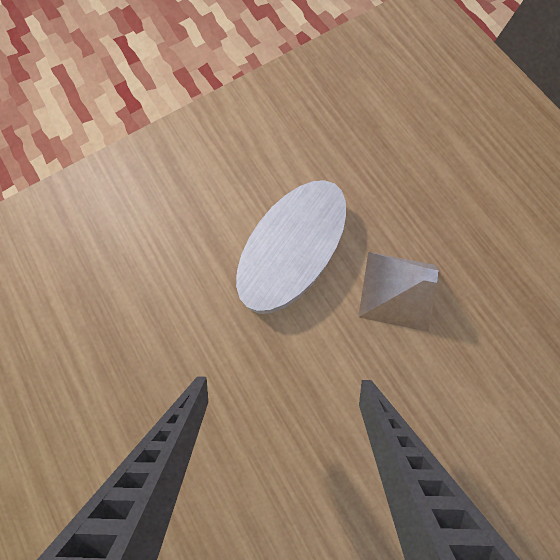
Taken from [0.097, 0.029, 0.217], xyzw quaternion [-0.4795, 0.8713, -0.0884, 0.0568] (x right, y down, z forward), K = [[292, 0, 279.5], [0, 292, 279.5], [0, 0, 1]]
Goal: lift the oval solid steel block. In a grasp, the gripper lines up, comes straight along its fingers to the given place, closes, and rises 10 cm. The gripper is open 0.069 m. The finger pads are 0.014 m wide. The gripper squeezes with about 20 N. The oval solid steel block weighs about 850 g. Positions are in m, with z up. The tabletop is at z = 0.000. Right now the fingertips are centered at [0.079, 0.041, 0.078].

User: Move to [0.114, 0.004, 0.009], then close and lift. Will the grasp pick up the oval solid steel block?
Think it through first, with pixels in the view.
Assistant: Open fingertips: [253, 301] and [349, 302]
Their height above the table: 0.009 m
Way in: a finger hits the oval solid steel block at [250, 308].
Answer: No.

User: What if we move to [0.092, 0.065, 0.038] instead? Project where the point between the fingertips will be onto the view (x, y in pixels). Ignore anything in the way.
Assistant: [235, 382]

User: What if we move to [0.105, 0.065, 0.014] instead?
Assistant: [232, 360]

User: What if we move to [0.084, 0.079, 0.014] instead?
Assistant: [231, 400]

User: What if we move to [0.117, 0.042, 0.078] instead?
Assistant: [237, 320]
